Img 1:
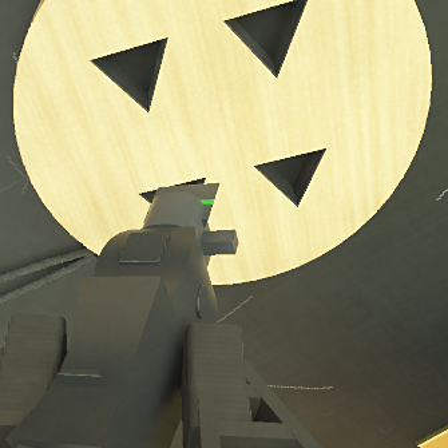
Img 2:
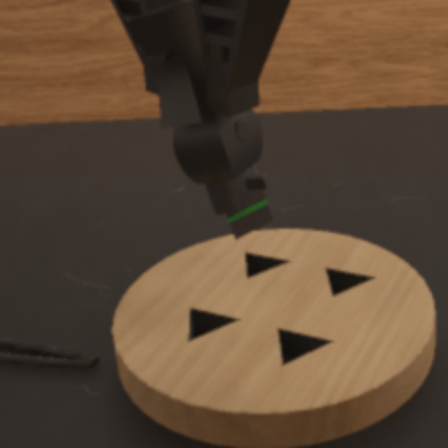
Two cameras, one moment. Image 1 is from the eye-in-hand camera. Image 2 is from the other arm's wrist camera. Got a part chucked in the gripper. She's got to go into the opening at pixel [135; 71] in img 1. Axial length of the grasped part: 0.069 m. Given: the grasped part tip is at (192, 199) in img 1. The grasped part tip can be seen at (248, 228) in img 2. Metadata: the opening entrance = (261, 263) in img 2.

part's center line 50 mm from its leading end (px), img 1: (126, 389)
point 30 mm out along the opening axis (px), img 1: (130, 142)
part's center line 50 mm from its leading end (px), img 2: (195, 69)
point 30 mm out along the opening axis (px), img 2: (254, 181)
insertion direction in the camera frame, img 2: [0.06, 0.93, 0.35]
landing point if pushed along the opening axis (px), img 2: (253, 298)
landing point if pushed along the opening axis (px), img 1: (189, 140)

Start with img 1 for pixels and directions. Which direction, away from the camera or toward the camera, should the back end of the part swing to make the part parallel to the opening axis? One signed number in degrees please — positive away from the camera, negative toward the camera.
-4

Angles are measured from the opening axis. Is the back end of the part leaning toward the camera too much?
No

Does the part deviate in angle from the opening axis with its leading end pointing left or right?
right

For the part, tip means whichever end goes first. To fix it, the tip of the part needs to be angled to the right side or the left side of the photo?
It needs to be angled to the left side.

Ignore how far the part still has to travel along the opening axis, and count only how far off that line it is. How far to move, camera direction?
16.9 mm toward the camera.

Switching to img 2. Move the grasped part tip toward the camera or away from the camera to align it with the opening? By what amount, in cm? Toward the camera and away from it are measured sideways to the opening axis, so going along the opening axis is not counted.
away, 2.07 cm

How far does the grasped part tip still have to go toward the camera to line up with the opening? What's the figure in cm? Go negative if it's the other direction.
-2.07

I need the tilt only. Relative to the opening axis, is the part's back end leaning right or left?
left

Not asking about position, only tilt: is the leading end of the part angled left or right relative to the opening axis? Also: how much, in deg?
right, 13 degrees
